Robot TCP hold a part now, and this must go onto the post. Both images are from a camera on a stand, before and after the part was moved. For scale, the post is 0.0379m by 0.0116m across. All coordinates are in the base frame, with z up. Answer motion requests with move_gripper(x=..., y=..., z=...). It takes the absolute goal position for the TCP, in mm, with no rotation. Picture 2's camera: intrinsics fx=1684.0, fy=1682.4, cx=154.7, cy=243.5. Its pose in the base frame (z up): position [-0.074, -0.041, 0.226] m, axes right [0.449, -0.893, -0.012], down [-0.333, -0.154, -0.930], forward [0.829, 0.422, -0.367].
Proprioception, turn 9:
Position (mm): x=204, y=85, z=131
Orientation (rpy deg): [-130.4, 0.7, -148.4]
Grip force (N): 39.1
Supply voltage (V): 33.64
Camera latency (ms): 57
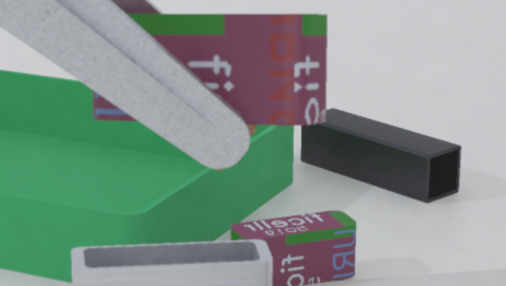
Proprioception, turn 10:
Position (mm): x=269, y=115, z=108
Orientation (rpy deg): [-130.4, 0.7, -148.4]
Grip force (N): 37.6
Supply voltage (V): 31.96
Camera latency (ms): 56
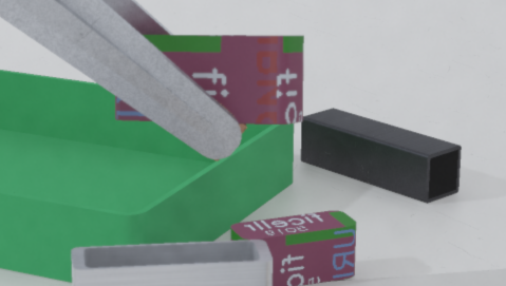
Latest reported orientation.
[-130.4, 0.7, -148.4]

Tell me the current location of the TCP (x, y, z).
x=269, y=115, z=108
